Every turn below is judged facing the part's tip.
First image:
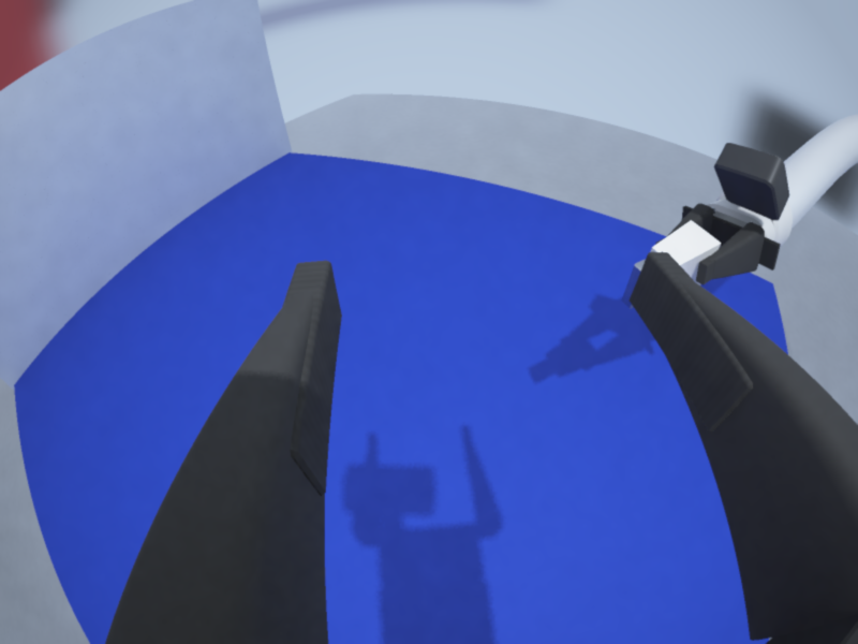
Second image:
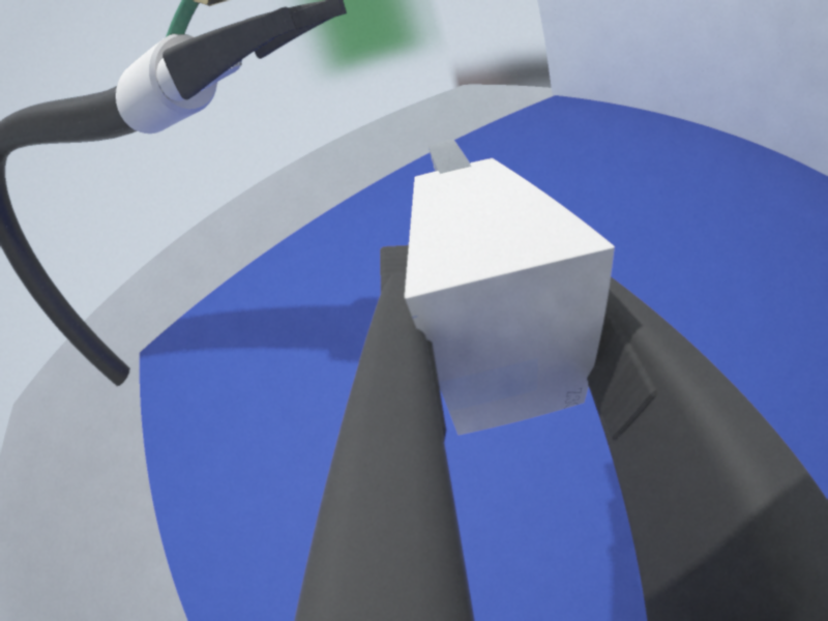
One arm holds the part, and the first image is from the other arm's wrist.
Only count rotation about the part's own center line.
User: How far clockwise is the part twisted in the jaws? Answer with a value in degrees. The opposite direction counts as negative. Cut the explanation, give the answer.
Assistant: 15
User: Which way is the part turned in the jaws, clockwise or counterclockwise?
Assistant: clockwise
